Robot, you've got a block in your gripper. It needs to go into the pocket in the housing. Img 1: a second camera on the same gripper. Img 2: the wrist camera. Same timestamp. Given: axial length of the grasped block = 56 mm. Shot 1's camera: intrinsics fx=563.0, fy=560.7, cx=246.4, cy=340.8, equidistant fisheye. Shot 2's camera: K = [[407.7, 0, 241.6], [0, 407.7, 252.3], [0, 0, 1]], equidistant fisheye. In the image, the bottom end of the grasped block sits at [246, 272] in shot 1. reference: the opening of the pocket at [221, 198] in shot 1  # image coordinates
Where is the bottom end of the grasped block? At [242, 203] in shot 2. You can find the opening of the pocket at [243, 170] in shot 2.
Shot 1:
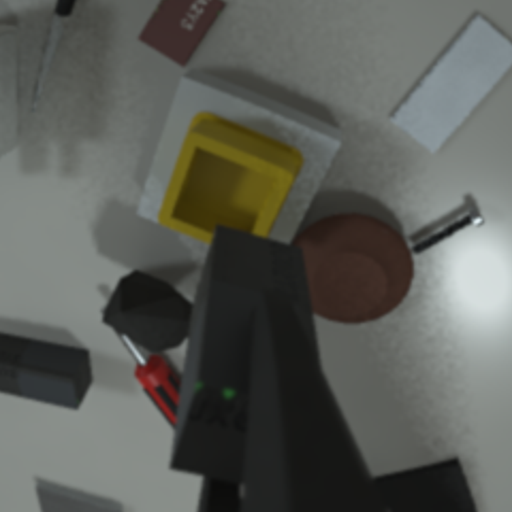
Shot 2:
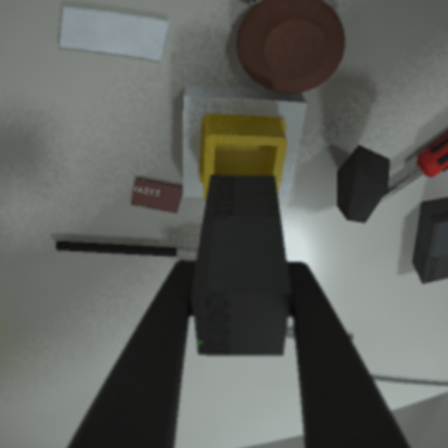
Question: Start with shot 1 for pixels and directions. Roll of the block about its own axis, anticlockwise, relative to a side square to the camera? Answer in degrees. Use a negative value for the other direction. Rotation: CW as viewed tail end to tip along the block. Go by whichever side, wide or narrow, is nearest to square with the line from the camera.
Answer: -16

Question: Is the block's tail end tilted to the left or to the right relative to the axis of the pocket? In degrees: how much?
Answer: Right, 8 degrees

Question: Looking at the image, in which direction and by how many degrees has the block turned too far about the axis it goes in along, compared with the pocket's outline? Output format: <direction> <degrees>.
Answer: counterclockwise 4

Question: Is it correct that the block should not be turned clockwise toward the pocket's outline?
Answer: No

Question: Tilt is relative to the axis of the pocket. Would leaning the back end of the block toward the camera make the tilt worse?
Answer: Yes
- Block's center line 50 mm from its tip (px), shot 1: [244, 419]
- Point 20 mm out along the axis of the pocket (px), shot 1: [207, 228]
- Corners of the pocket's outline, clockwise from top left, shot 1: [195, 146], [277, 180], [246, 248], [170, 217]
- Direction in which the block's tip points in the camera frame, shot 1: [0.01, -0.60, 0.80]
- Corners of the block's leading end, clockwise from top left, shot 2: [210, 174], [275, 175], [272, 229], [211, 229]
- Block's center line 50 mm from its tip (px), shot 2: [241, 310]
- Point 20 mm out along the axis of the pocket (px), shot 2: [248, 198]
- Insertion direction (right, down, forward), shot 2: [-0.08, -0.70, 0.71]
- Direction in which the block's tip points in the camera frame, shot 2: [0.01, -0.60, 0.80]
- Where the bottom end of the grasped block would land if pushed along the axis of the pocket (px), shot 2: [234, 142]
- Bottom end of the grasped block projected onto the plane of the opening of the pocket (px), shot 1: [269, 202]
